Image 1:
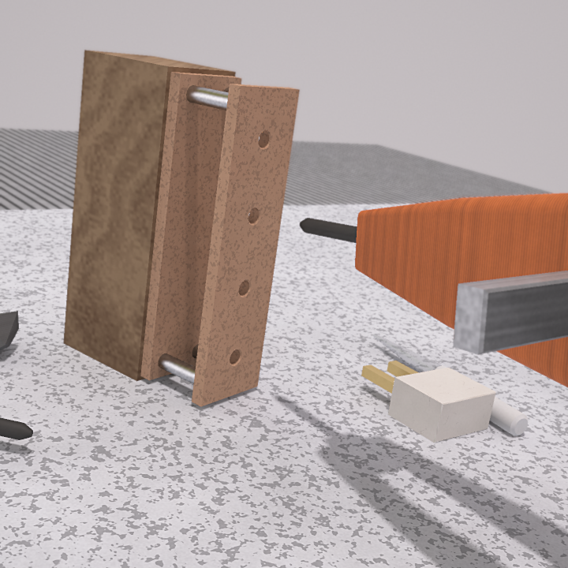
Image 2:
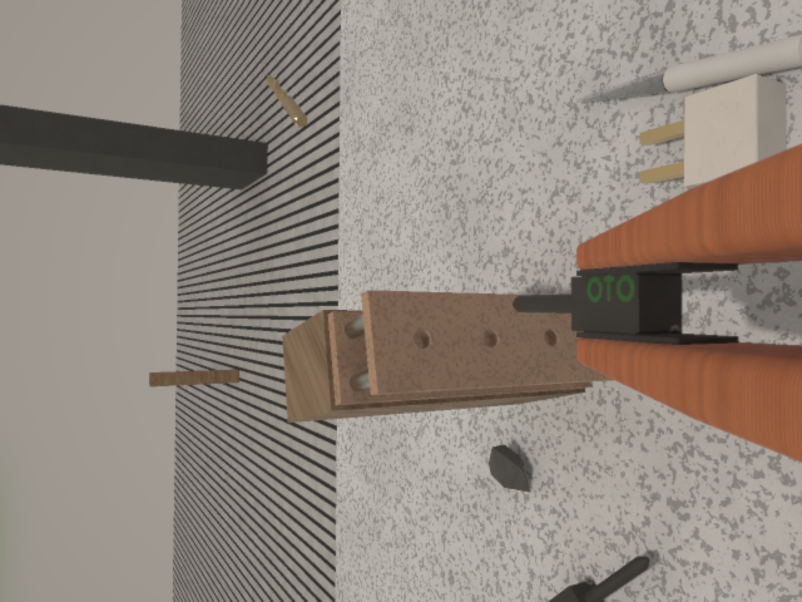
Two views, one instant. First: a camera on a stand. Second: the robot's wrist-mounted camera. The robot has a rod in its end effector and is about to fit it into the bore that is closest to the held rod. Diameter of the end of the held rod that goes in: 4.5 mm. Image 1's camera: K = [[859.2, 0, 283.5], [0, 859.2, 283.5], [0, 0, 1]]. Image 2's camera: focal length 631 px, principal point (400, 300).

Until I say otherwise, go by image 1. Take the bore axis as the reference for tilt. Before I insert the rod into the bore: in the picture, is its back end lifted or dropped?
Lifted
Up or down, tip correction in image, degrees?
Up 4°
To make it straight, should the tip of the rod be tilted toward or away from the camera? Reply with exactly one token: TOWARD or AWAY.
TOWARD
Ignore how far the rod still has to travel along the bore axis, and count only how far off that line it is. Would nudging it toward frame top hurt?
Yes
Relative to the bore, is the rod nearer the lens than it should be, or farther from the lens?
Farther
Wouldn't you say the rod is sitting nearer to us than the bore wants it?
No
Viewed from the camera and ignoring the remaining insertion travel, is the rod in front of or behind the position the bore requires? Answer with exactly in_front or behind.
behind
